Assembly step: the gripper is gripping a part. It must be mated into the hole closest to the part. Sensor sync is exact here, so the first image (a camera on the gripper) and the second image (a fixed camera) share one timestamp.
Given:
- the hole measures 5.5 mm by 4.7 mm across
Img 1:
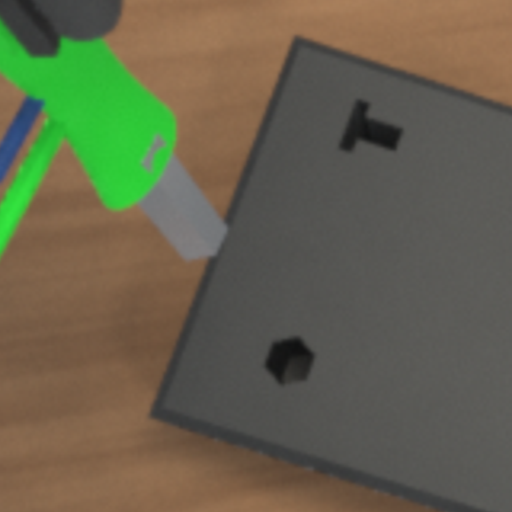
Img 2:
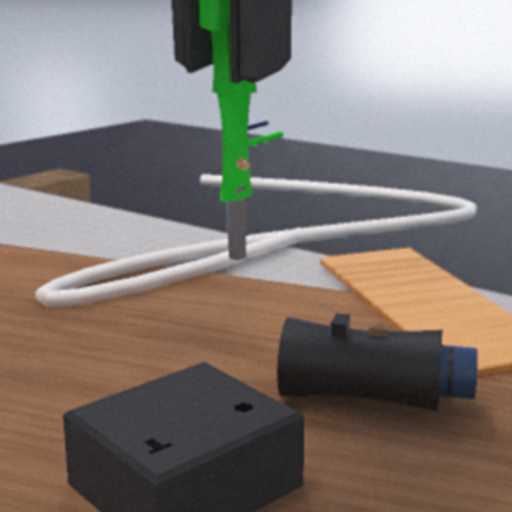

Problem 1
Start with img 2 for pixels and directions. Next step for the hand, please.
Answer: Tilt the part's tail end 12 degrees away from the camera, pivoting on its tip. Roll it 3 degrees counterclockwise, as seen from its tail end. Shift the part 1.2 mm right and 5.8 mm away from the camera. Then push it straight in.
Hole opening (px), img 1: (289, 360)
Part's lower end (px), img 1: (199, 235)
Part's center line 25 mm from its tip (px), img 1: (93, 100)
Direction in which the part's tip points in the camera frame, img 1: [0.01, 0.37, 0.93]
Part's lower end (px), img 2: (237, 255)
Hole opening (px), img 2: (243, 407)
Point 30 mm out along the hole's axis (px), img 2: (242, 297)
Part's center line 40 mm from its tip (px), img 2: (234, 92)
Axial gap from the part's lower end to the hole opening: 42.7 mm
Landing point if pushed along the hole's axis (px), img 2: (239, 419)
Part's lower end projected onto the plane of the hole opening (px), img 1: (269, 309)
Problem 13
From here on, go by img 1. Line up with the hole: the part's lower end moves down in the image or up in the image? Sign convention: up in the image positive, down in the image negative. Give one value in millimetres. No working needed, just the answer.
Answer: -5.5
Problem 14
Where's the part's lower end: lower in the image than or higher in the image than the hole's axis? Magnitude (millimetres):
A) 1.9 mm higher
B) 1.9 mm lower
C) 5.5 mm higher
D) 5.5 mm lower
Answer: C
